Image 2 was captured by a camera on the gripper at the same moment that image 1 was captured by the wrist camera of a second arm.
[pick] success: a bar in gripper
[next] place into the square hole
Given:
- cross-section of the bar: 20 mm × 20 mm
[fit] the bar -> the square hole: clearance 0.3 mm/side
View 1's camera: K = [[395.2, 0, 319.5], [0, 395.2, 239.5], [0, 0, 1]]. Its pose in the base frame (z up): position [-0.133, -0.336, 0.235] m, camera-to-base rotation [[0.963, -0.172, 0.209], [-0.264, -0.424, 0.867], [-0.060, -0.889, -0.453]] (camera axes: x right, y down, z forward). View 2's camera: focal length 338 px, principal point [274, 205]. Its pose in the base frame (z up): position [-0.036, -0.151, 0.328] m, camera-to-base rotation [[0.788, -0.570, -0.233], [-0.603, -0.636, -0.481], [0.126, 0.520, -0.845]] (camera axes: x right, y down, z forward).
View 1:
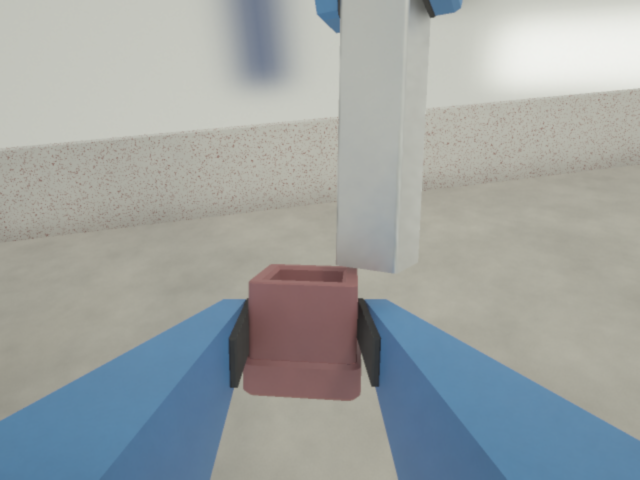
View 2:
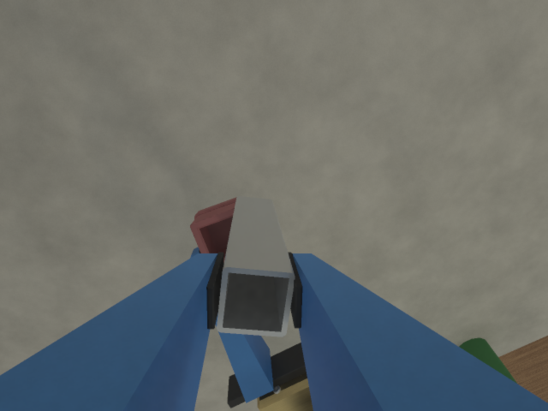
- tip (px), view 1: [377, 263]
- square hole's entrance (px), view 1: [308, 273]
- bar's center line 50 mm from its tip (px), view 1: [383, 95]
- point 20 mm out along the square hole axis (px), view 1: [309, 205]
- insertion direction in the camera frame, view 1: [-0.02, 0.99, 0.11]
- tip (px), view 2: [252, 215]
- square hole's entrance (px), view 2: [223, 239]
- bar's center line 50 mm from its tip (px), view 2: [253, 246]
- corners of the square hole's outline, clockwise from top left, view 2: [198, 229], [233, 216], [246, 249], [212, 262]
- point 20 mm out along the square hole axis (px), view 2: [219, 250]
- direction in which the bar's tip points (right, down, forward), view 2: [-0.07, -0.23, 0.97]
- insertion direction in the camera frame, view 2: [-0.05, -0.18, 0.98]
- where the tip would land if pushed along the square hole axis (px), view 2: [252, 214]
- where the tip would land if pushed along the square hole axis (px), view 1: [377, 270]
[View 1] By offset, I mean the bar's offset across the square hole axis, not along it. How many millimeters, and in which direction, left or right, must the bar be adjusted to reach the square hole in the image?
21.0 mm, left
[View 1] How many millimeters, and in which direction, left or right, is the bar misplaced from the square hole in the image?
21.0 mm, right
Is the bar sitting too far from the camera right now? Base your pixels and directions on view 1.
Yes
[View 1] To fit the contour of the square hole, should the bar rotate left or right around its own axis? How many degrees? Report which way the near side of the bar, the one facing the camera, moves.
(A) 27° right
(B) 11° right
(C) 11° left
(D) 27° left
A
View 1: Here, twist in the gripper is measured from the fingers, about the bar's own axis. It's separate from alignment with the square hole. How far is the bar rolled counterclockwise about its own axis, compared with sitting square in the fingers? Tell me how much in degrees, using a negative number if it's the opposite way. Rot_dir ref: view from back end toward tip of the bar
-6
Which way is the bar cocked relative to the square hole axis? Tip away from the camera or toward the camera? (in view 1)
away
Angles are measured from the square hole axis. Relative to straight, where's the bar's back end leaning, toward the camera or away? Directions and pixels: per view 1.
It's leaning toward the camera.
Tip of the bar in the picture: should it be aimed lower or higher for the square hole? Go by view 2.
lower
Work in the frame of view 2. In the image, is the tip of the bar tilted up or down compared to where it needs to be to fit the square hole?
up
